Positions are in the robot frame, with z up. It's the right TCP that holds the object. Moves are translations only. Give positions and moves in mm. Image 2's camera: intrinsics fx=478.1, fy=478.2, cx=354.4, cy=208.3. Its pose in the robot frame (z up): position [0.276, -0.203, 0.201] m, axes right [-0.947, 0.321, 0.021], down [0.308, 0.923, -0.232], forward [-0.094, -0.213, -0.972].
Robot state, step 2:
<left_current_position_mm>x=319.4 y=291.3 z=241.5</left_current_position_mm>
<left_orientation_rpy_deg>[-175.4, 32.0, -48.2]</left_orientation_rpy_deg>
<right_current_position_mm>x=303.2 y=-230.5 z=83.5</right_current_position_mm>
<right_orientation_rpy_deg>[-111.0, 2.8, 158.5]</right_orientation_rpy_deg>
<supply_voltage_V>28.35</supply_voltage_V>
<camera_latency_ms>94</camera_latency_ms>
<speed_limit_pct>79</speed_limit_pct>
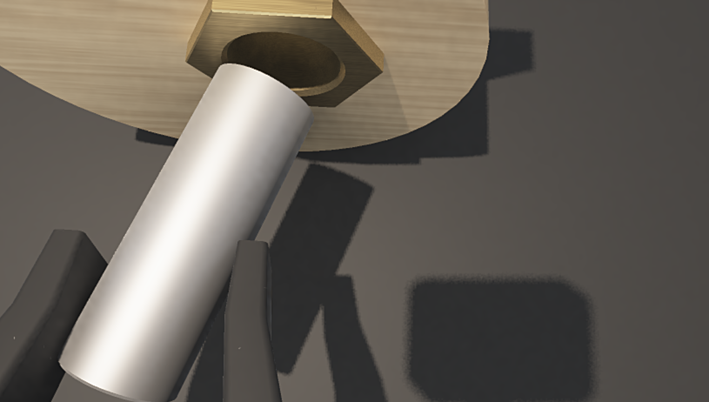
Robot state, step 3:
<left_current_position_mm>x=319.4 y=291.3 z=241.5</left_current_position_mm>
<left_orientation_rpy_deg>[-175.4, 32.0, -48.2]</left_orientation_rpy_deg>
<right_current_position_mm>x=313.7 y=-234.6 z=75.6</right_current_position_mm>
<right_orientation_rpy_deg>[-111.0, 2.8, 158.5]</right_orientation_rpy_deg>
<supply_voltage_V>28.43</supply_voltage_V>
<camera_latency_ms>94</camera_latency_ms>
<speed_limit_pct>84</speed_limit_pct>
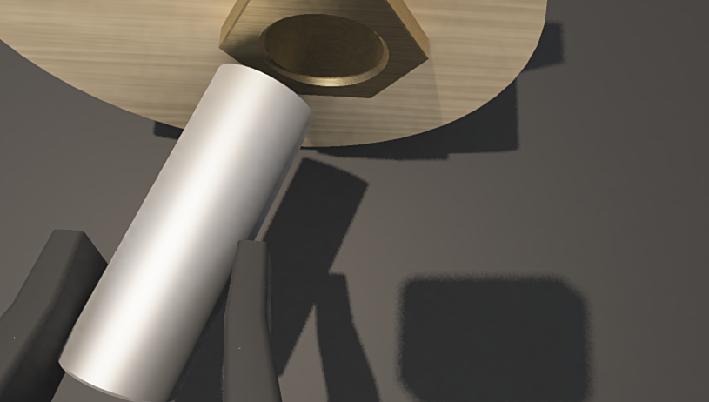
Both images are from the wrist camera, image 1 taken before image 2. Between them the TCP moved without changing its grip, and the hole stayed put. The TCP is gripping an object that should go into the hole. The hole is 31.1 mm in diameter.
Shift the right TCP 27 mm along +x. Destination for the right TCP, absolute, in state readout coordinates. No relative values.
x=340.7 y=-234.6 z=75.6

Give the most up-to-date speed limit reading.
84%
